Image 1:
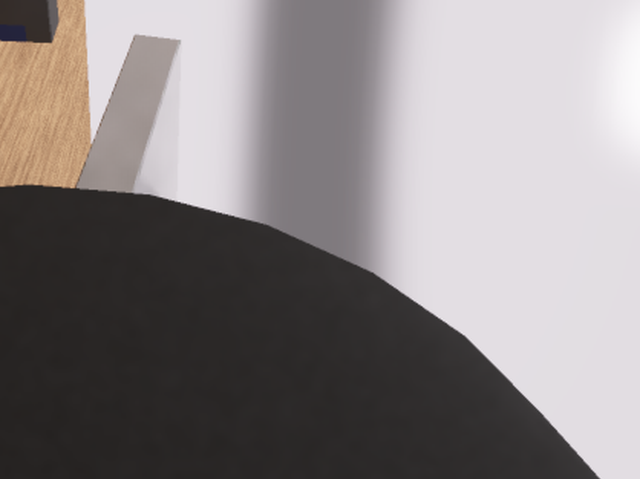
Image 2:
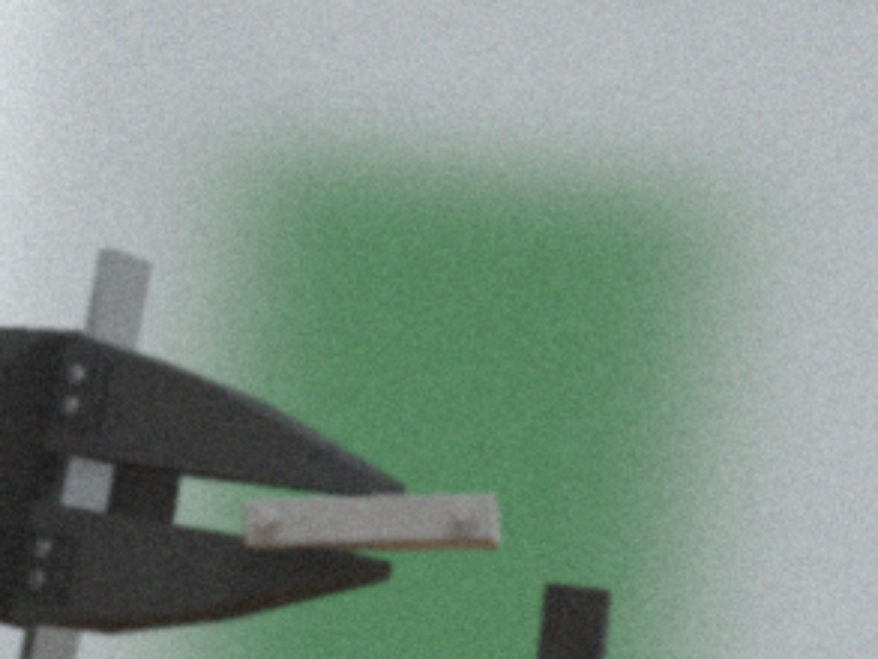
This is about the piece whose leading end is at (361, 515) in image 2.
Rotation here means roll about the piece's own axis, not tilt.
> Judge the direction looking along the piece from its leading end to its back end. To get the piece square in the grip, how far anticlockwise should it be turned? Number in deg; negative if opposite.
-11
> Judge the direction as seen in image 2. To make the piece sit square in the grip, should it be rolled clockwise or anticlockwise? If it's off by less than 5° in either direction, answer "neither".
Clockwise
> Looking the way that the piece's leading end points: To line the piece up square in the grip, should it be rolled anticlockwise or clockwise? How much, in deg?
11° anticlockwise
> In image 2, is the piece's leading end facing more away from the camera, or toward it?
Toward
